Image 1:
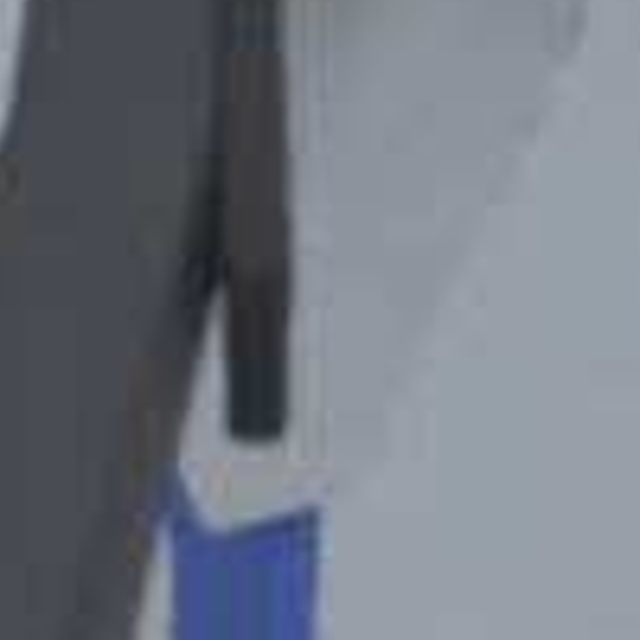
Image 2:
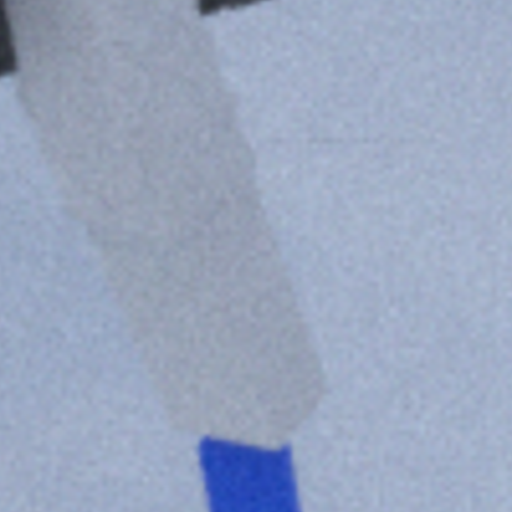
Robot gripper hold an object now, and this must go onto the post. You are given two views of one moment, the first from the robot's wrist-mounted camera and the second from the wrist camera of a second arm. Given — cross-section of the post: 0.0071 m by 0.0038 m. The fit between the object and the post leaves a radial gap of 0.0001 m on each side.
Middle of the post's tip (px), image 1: (244, 483)
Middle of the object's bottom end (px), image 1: (239, 411)
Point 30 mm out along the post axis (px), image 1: (248, 124)
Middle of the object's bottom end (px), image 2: (251, 410)
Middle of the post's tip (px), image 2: (242, 437)
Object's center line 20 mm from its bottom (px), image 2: (176, 222)
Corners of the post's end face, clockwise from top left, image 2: (205, 427), (287, 424), (280, 447), (196, 450)
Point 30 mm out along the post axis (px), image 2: (185, 118)
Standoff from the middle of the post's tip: 3.5 mm
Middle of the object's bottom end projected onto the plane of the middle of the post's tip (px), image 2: (257, 444)
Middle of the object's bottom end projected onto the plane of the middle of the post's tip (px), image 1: (239, 447)
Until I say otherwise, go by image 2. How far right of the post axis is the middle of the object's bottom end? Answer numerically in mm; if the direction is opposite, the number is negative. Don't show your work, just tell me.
1.1
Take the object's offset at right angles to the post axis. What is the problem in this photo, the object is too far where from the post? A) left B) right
B
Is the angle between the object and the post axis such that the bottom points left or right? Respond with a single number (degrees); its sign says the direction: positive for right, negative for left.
9
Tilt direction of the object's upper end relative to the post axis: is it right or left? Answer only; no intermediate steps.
Left
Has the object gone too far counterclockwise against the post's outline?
No
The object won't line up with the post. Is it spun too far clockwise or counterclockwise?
It's spun 26° too far clockwise.
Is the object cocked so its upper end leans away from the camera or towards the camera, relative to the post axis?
Towards
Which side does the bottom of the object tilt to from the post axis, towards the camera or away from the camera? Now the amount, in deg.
Away, 7°
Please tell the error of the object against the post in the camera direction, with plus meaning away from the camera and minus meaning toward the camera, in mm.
-1.6 mm
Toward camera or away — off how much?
1.6 mm toward the camera.
